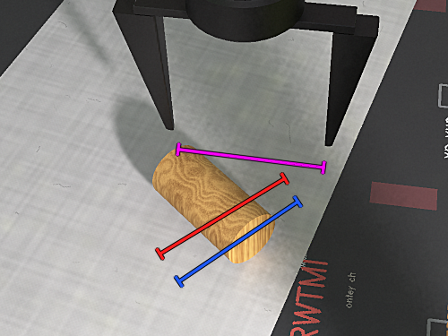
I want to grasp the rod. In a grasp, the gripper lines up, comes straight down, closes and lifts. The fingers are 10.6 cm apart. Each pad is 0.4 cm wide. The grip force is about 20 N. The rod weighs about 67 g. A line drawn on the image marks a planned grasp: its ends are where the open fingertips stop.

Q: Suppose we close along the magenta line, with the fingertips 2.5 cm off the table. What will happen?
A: A finger catches its edge, and pushes it aside.
